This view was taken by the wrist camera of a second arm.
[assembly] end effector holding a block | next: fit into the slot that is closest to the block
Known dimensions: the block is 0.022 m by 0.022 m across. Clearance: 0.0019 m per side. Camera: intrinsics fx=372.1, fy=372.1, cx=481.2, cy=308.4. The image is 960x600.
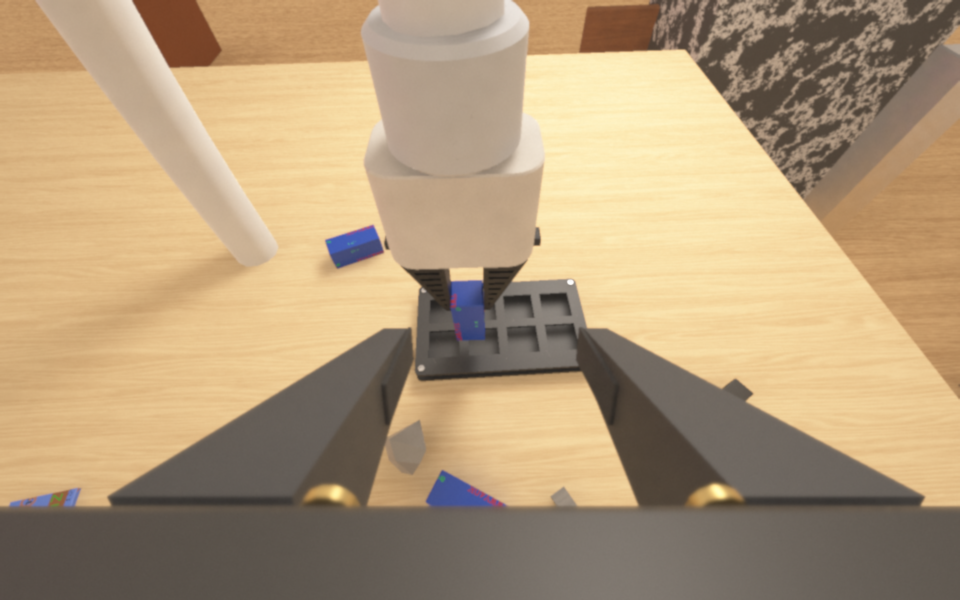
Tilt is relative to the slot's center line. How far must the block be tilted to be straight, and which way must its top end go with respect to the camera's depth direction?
2 degrees, top end away from the camera
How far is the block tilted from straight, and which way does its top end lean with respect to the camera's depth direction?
2 degrees, top end toward the camera
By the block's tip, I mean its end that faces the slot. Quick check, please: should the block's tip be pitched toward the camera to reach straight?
Yes
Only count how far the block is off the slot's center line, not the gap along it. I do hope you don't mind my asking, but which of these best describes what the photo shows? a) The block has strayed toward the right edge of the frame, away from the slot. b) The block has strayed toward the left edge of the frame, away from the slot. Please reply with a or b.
b
